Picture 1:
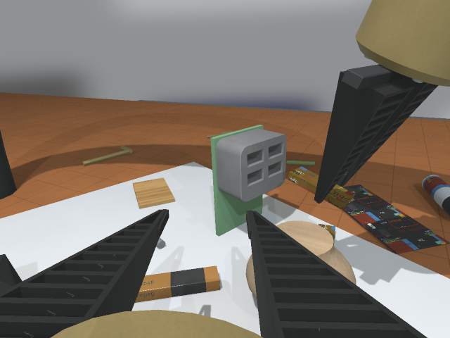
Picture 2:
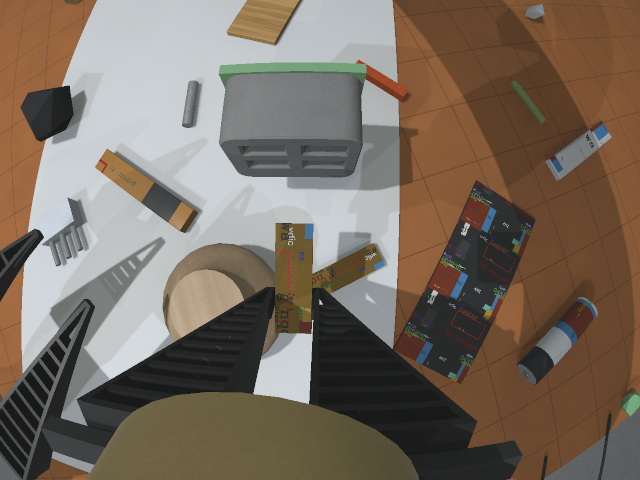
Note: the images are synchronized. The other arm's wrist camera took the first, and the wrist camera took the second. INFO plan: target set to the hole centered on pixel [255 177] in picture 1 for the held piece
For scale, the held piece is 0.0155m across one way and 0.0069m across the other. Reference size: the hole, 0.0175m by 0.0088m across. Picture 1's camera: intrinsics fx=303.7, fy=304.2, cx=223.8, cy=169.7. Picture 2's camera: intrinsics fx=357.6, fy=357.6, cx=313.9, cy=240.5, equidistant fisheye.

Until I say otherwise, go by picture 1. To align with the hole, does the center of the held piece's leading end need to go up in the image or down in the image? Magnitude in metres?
0.014 m down
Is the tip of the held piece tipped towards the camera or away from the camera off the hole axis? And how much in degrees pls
5° towards
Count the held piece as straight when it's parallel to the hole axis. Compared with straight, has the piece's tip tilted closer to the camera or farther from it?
Closer to the camera.
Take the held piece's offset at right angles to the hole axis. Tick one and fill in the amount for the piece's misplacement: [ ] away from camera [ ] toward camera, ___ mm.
Away from camera, 8 mm
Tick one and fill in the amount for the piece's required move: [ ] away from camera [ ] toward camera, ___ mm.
Toward camera, 8 mm
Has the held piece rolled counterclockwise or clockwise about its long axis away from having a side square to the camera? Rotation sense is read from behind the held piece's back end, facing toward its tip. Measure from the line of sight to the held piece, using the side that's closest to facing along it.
counterclockwise
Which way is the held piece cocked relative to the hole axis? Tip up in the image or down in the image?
up
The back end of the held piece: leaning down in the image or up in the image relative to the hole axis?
down
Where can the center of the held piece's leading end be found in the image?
[294, 172]
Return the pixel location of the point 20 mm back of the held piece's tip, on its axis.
[315, 184]
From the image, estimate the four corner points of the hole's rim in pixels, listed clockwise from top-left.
[248, 175], [262, 169], [262, 178], [248, 185]
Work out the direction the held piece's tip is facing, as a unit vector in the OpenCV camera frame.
[-0.65, -0.42, 0.63]
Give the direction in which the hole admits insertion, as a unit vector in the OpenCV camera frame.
[-0.66, -0.26, 0.71]
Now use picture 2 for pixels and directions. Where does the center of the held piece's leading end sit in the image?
[294, 223]
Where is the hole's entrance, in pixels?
[268, 164]
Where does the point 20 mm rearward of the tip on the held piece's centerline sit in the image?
[294, 270]
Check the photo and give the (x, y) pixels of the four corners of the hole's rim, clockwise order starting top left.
[248, 161], [286, 161], [287, 167], [251, 167]
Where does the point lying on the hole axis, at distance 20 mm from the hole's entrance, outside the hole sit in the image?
[266, 206]
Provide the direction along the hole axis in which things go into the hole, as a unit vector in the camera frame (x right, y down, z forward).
[0.02, -0.99, 0.13]
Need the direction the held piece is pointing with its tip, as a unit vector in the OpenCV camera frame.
[0.02, -1.00, -0.05]
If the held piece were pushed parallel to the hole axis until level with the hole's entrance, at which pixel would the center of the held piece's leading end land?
[296, 158]
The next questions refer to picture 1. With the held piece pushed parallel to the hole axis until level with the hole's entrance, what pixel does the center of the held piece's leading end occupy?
[266, 163]
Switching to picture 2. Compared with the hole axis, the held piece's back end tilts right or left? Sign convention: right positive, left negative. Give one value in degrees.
1
